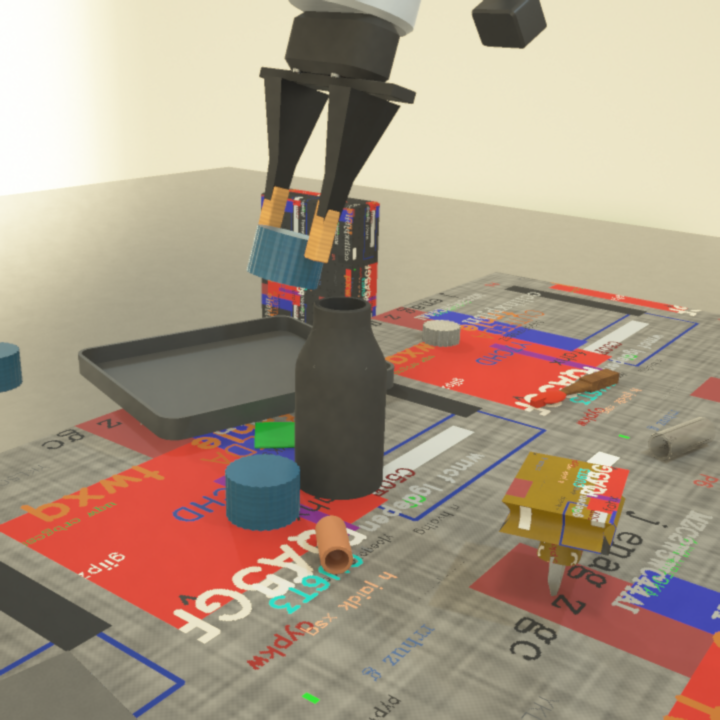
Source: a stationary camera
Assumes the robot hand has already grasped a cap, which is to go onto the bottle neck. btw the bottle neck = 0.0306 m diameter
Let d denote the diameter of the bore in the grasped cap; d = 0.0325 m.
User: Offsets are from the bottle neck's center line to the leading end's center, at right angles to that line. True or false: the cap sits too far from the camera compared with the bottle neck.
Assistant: True
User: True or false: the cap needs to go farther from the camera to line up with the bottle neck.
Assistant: False
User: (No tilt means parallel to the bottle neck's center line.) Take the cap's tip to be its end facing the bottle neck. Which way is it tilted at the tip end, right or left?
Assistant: left
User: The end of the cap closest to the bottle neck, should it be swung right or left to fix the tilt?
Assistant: It should be swung right.
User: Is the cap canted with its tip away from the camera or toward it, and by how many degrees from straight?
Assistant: Tip toward the camera, 8°
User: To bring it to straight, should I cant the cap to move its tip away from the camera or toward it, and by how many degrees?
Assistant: Tip away from the camera, 8°
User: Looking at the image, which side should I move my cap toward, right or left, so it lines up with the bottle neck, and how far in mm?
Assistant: Right, 32.2 mm
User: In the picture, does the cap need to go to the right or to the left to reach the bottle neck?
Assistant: It needs to go to the right.
